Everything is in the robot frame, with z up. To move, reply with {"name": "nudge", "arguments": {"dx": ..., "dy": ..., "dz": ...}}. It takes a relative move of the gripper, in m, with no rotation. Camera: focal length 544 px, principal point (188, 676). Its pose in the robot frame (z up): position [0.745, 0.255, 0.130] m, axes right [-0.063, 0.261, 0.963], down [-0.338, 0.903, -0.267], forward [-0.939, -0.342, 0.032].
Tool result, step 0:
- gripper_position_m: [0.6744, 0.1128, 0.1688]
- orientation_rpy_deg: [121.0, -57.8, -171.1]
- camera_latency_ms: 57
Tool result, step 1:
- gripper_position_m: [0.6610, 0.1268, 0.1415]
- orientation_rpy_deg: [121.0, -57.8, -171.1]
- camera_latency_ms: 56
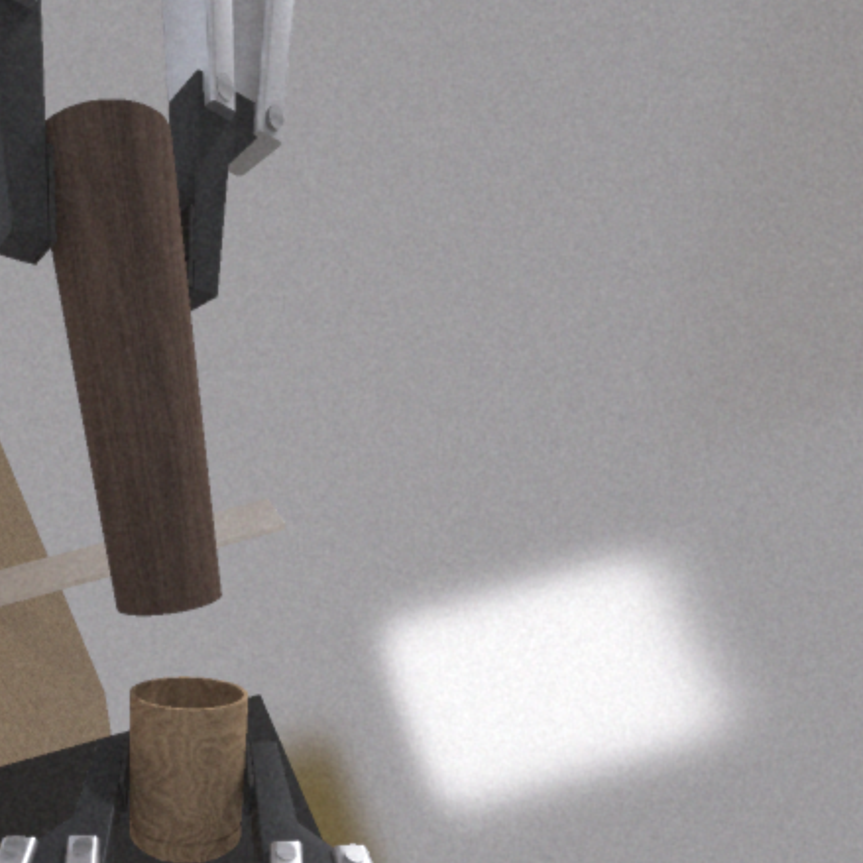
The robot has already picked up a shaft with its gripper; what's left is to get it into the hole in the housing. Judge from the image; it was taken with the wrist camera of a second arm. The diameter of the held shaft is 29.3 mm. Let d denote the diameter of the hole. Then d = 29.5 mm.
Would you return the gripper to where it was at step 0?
{"name": "nudge", "arguments": {"dx": 0.0134, "dy": -0.0140, "dz": 0.0273}}
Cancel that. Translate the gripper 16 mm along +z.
{"name": "nudge", "arguments": {"dx": 0.0000, "dy": 0.0000, "dz": 0.0160}}
